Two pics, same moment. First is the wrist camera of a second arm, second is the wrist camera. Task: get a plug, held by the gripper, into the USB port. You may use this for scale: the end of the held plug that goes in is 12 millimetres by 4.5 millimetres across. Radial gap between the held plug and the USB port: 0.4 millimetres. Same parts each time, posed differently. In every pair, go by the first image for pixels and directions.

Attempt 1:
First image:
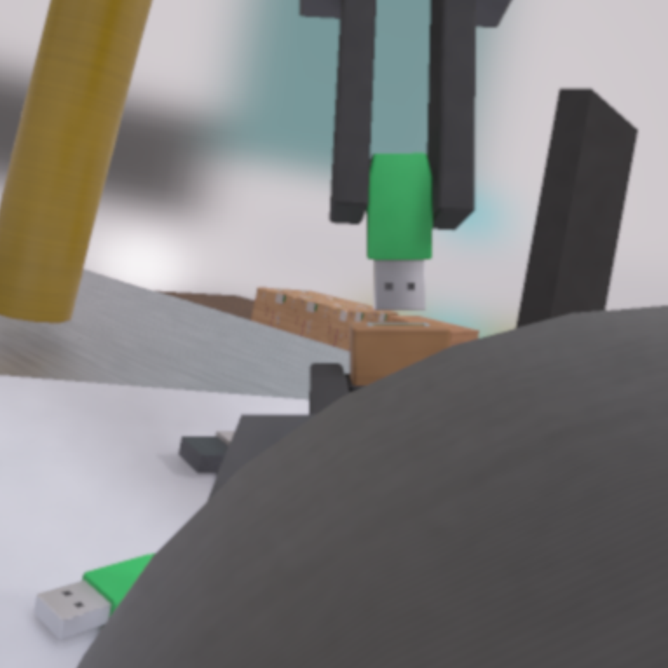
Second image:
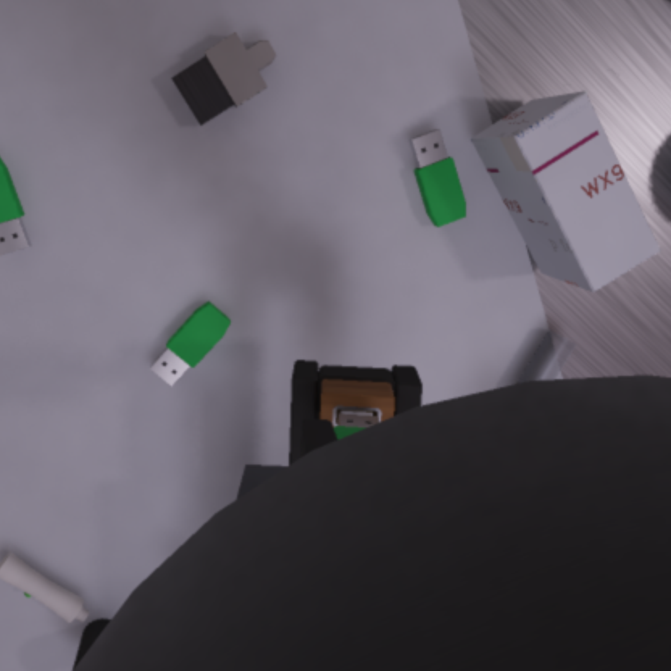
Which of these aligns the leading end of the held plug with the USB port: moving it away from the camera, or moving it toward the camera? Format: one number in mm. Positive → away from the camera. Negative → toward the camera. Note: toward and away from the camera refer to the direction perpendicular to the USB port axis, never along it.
-0.2
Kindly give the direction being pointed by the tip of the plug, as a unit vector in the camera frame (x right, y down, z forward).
[0.00, 1.00, -0.02]

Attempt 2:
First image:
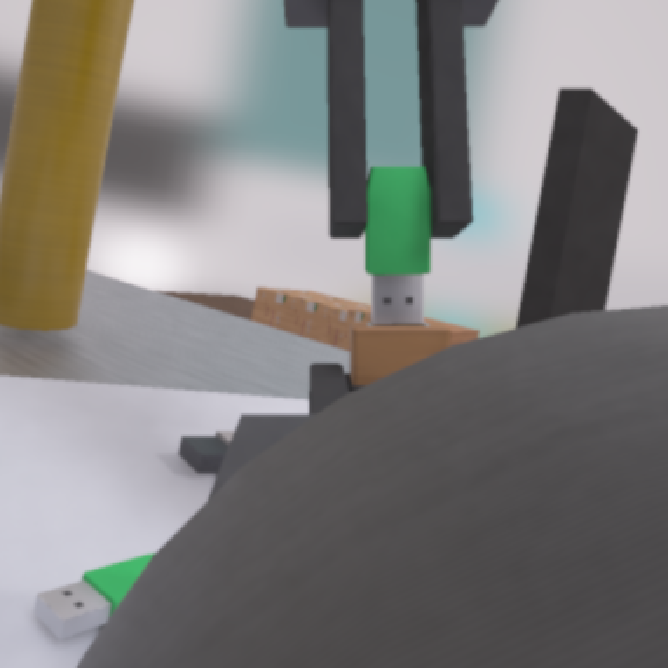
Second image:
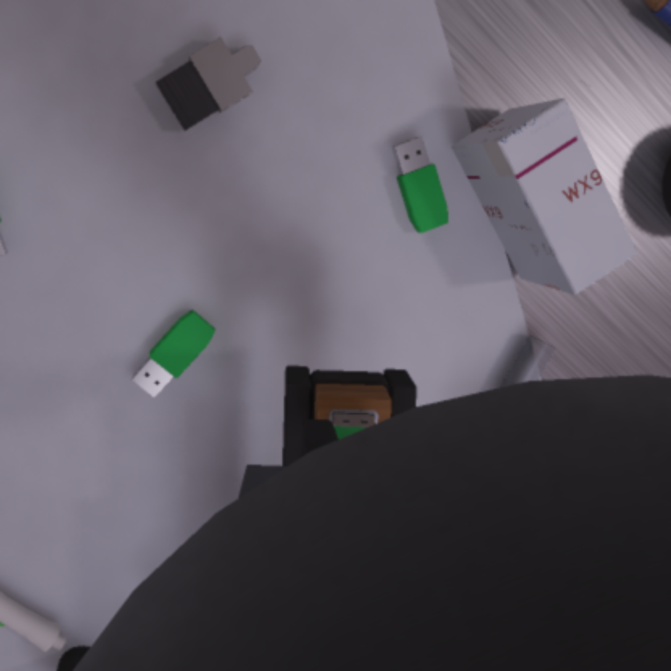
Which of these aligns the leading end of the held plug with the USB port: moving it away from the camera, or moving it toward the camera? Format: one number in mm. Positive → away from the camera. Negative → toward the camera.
-0.1
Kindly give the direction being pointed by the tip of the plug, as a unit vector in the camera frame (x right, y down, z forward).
[0.01, 1.00, 0.03]

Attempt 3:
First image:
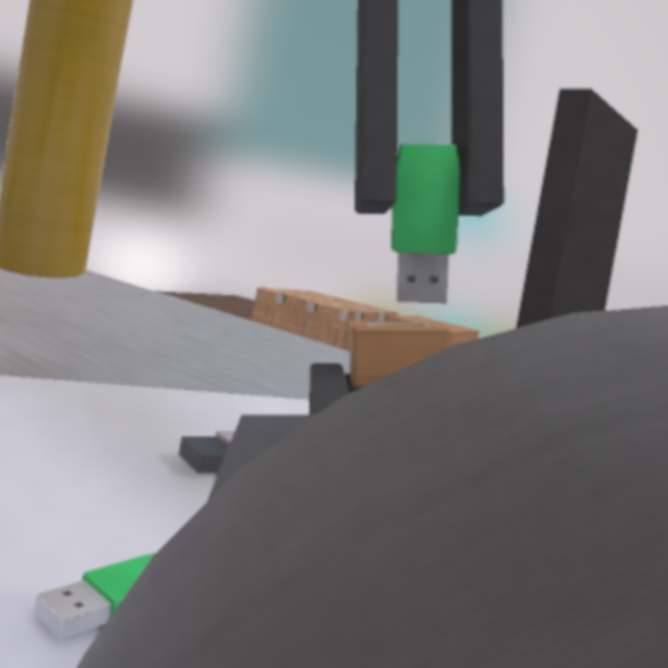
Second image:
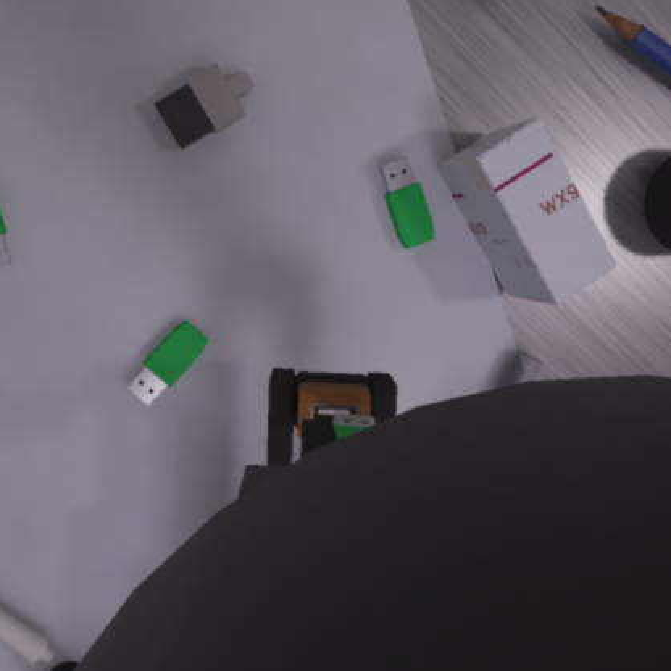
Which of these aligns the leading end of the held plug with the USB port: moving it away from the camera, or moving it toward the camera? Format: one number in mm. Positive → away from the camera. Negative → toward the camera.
-0.9
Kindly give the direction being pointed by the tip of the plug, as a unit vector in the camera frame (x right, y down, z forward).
[-0.02, 0.99, 0.11]

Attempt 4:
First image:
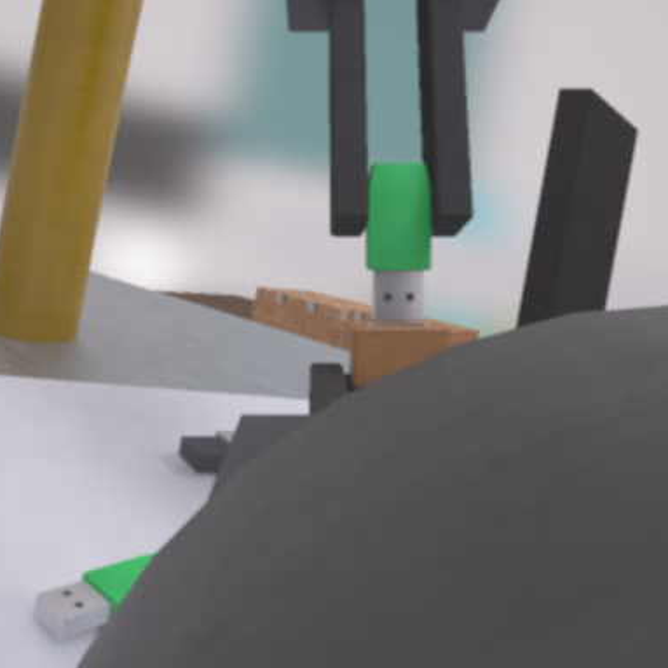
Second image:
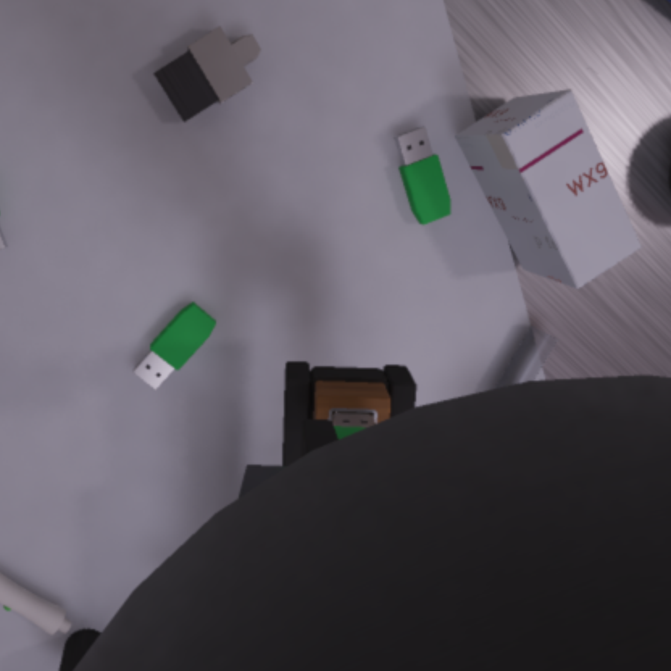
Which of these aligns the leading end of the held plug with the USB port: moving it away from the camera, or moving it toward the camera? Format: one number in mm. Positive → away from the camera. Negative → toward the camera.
0.0
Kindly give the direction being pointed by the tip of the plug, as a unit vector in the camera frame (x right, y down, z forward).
[0.00, 1.00, -0.02]
